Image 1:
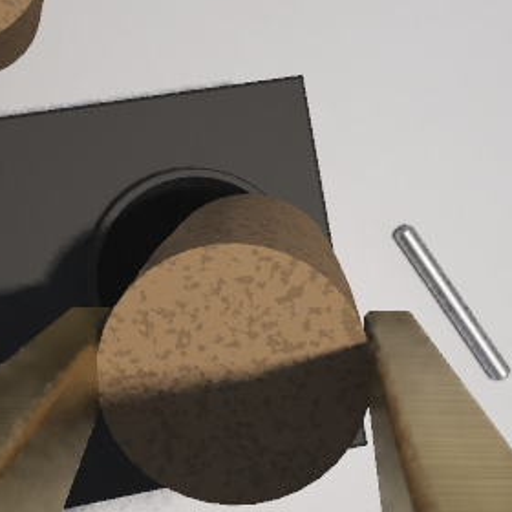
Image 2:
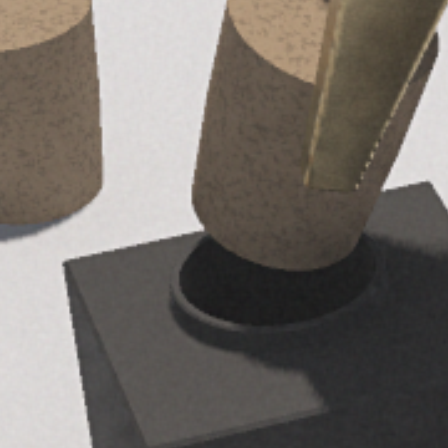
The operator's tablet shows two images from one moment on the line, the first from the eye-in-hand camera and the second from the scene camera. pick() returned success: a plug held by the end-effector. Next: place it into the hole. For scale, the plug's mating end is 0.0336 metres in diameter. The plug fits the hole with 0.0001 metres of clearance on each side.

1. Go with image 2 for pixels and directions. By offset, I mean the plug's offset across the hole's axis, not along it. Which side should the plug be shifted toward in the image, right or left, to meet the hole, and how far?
Left, 1.0 mm
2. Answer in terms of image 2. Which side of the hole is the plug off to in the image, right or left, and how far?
Right, 1.0 mm
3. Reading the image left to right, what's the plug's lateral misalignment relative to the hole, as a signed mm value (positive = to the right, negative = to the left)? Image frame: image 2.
+1.0 mm
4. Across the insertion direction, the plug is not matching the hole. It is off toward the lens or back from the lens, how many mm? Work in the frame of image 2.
Back from the lens, 8.2 mm.
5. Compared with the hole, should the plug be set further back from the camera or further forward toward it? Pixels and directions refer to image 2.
Further forward
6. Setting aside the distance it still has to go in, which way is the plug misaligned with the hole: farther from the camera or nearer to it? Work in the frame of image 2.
Farther
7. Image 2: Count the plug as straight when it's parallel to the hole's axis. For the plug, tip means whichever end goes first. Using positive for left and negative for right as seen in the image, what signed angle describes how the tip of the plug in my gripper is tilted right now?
18°
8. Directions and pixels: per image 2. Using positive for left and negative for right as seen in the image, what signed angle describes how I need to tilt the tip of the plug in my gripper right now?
-18°
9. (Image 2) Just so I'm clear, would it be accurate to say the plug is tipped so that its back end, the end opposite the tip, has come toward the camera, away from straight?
Yes
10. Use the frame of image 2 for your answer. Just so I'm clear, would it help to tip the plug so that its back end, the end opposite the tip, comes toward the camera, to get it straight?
No
